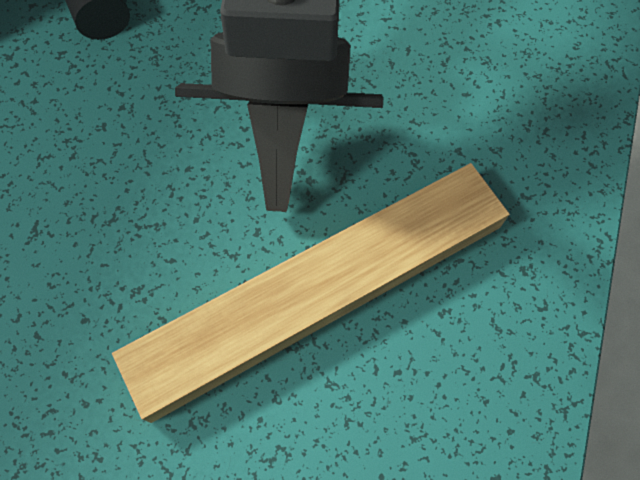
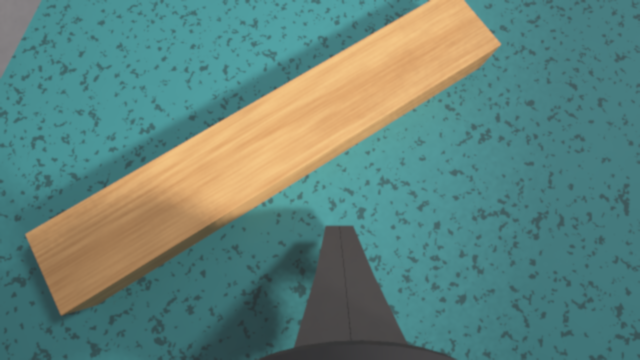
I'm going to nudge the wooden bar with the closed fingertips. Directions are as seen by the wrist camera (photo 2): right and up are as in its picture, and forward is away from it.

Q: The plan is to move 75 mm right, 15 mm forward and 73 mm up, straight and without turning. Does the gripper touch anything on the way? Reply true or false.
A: false
